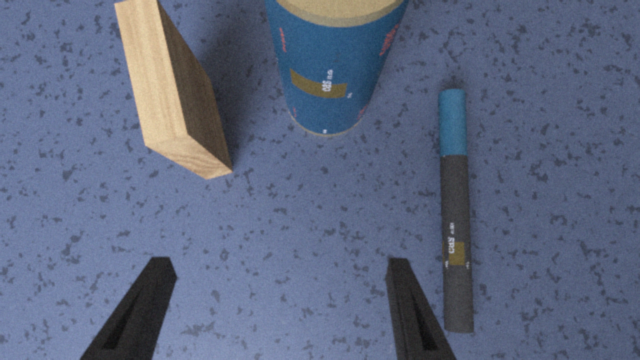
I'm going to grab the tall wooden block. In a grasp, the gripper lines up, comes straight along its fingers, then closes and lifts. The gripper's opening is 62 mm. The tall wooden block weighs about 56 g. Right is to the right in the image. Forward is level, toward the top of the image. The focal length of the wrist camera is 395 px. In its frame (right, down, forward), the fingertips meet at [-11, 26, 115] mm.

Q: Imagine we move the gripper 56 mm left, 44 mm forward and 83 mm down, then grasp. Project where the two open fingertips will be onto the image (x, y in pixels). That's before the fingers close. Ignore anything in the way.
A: [126, 168] and [247, 169]

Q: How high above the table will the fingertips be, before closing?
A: 40 mm

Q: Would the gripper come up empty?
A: Yes.
